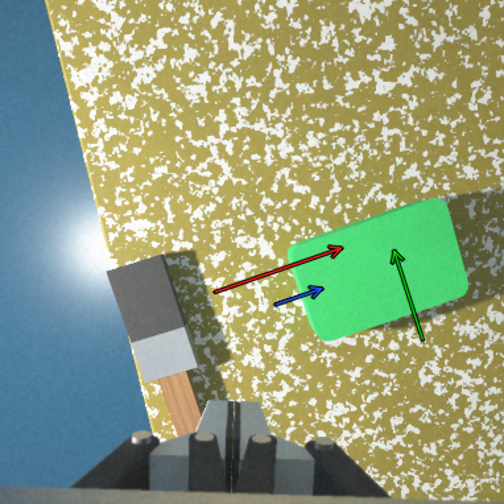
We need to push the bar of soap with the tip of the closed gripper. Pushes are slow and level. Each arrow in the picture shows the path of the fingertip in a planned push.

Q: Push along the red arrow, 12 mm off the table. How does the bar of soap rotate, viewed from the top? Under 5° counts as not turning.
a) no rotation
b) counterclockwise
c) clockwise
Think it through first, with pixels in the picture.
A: The push goes from (214, 292) to (341, 248).
In the picture, it goes mostly right.
The center of mass is at (374, 269).
The push's line passes above the center of mass.
Pushing right, above the center of mass, turns it clockwise.
Answer: c
